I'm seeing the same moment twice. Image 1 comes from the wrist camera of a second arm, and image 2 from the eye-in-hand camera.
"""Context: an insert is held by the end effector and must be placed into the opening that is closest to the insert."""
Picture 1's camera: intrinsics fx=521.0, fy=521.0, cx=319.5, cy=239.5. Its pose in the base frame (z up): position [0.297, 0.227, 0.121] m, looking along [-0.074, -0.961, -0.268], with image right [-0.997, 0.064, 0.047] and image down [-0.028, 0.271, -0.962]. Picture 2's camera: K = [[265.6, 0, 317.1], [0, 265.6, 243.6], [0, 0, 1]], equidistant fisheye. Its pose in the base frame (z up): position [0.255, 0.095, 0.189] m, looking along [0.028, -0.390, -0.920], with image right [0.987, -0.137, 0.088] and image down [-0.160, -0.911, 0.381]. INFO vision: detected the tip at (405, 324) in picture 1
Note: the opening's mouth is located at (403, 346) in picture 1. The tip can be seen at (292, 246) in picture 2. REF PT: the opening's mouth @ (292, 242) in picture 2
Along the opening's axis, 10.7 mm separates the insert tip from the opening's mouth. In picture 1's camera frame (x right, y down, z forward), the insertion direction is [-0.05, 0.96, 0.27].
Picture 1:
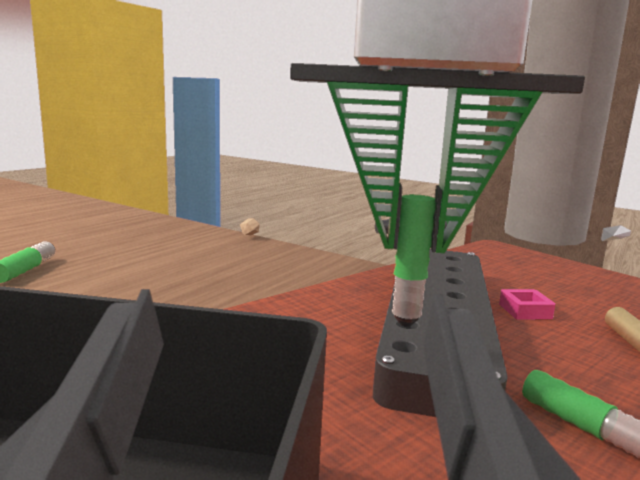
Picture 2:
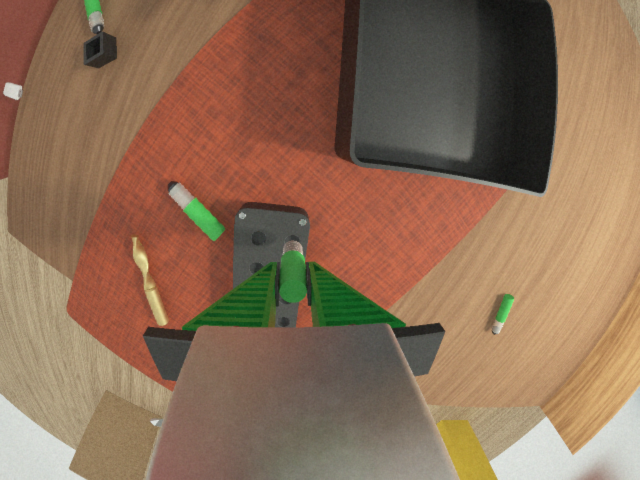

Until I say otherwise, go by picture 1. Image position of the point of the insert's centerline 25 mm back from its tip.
(411, 268)
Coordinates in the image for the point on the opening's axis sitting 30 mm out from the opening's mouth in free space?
(410, 280)
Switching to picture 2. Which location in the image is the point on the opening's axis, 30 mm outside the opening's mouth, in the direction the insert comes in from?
(292, 261)
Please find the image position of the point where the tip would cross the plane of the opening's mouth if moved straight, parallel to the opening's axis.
(292, 240)
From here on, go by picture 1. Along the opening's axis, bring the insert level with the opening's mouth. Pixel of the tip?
(403, 347)
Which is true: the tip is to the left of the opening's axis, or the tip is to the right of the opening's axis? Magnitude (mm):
0.1 mm left
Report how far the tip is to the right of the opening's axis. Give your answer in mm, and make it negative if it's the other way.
-0.1
